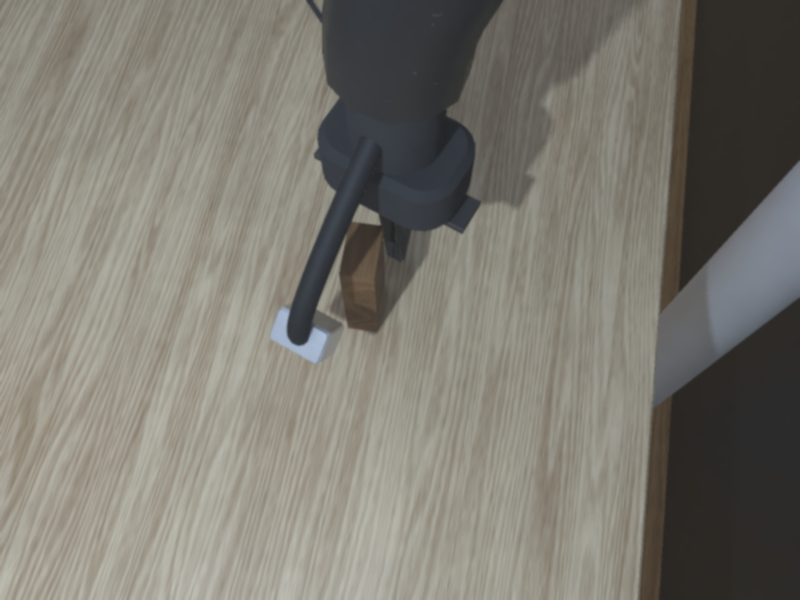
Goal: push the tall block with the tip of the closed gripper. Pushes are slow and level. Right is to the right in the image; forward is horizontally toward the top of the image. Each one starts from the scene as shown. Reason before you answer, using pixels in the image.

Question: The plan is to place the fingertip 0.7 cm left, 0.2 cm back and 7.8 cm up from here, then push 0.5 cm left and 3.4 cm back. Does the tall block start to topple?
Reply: Center of mass: [364, 280]
Path: [385, 206] to [377, 252]
The push is 8.4 cm up, and the edge of the base is 2.0 cm past the center of mass.
Tipping takes table friction over about 0.2, and most tables have more.
Answer: Yes.

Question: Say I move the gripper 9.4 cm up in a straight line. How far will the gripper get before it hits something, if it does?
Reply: Path of the gripper's tip: [396, 255] to [396, 190]
Height above the table: 0.7 cm to 10.1 cm
Nothing is in the way.
Answer: All the way

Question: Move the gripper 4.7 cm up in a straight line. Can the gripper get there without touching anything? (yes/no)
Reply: Path of the gripper's tip: [396, 255] to [396, 225]
Height above the table: 0.7 cm to 5.3 cm
Nothing is in the way.
Answer: yes
